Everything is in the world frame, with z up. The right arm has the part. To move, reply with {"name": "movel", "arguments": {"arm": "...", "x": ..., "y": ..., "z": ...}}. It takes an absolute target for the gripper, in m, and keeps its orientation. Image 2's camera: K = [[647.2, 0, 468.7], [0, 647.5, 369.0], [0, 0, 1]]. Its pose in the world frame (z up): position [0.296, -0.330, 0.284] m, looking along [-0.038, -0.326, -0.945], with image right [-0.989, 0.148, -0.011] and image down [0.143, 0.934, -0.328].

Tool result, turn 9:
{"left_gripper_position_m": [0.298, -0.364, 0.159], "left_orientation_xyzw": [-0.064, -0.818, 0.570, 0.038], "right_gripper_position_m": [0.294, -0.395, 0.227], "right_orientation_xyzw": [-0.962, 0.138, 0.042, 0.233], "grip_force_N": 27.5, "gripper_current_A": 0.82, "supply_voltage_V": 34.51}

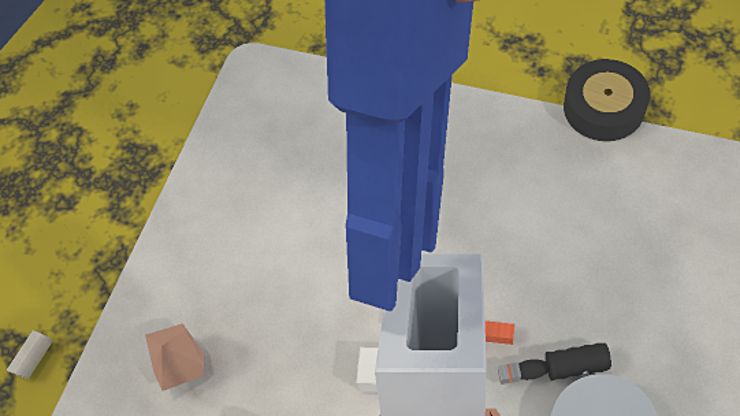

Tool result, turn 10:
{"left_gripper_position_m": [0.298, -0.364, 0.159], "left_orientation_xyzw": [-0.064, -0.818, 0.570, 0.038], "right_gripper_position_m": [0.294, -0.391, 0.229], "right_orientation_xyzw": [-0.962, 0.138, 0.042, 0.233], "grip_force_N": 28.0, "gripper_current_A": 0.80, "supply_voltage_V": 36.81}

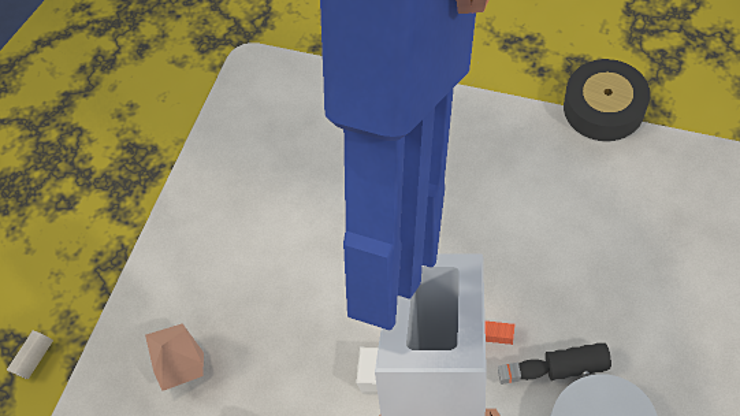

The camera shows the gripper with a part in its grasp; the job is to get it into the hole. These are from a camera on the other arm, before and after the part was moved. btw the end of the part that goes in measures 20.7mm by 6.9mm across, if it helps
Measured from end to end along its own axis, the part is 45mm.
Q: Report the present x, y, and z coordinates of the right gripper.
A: [0.294, -0.391, 0.229]
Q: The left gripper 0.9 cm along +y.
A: {"name": "movel", "arguments": {"arm": "left", "x": 0.298, "y": -0.355, "z": 0.159}}
